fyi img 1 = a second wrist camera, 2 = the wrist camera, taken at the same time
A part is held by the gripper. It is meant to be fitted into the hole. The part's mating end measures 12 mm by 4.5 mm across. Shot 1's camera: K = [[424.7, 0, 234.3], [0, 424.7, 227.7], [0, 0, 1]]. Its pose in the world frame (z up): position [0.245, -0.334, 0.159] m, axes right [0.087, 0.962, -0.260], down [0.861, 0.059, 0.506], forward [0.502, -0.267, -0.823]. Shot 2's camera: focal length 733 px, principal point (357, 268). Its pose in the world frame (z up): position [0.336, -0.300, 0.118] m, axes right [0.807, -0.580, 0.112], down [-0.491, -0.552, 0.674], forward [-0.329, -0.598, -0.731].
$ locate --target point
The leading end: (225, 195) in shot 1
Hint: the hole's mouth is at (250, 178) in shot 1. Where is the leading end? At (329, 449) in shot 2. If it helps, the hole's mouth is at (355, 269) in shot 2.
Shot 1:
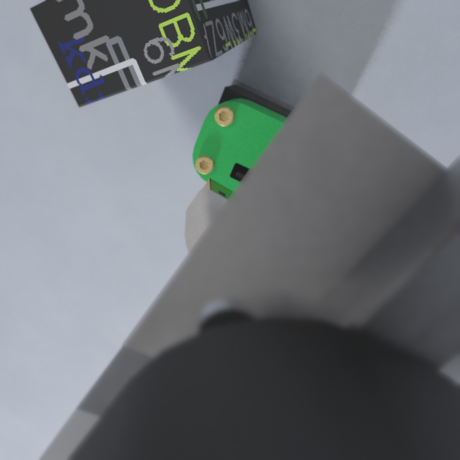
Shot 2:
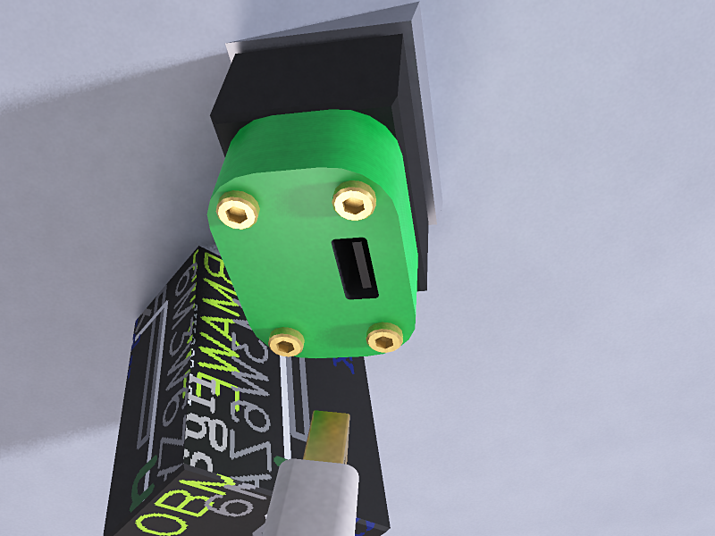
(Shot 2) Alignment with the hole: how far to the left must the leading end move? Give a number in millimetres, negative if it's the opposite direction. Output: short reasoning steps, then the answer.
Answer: Leading end at (329, 449), hole at (355, 269)
Gap along the axis ≈ 28.8 mm
Pushed straight in, it lands at (350, 283)
Its miss has a component of 3.3 px to the left
Scale that way ≈ 6.63 px/mm
Offset = 3.3 / 6.63 = 0.5 mm
Final answer: -0.5
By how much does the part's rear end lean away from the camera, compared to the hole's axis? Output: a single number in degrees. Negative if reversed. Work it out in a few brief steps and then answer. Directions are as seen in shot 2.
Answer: If it were straight, the part would be seen about 59° from end-on
It's seen about 42° from end-on
Its rear end leans 59 - 42 = 17° nearer to the camera, so its leading end points further from the camera
Final answer: -17
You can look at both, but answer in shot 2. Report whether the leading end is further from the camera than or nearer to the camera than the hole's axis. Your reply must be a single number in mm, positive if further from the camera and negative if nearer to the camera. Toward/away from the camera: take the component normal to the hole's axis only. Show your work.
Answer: Shot 2: leading end at (329, 449), hole at (355, 269)
Shot 1: leading end at (225, 195), hole at (250, 178)
Let g be the gap along the axis, d the offset away from shot 2's camera, and s the offset to the right in shot 2
s ≈ -0.5 mm
In shot 2 it looks 22.5 mm out along the axis: 0.71 g + 0.71 d = 22.5
In shot 1 it looks -3.0 mm across the axis (right is positive): -0.99 d - 0.13 s = -3.0
Solving: g = 28.6 mm, d = 3.1 mm
Final answer: 3.1
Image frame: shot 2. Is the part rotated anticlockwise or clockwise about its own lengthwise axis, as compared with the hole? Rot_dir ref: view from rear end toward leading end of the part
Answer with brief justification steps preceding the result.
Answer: Across its leading end, its midline runs from (311, 447) to (347, 450)
Matched to the hole, that would run from (312, 450) to (347, 448)
So it's rolled about 11° clockwise
Final answer: Clockwise
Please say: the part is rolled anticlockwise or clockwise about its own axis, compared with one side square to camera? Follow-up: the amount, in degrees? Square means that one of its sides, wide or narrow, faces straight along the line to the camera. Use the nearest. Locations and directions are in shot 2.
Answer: Anticlockwise, 5°
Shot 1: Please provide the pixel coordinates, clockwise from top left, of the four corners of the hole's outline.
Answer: (235, 161), (272, 179), (265, 193), (229, 176)
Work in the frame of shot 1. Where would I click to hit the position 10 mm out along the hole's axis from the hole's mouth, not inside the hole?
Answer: (245, 186)
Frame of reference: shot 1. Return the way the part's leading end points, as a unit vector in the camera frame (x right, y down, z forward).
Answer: [-0.07, -0.50, 0.86]
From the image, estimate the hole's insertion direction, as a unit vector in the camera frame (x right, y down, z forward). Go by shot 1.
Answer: [0.19, -0.35, 0.92]
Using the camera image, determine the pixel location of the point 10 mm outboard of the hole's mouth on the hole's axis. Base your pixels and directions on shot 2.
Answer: (349, 319)
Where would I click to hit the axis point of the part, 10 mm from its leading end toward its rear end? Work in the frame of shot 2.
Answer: (319, 509)
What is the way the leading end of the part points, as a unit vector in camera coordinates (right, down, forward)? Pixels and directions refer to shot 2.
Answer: [0.08, -0.45, 0.89]
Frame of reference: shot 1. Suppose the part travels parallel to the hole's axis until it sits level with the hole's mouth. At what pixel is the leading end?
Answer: (243, 170)
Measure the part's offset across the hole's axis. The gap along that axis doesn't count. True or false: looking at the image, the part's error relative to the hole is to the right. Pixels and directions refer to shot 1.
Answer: False
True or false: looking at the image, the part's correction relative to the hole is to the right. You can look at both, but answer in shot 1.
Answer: True
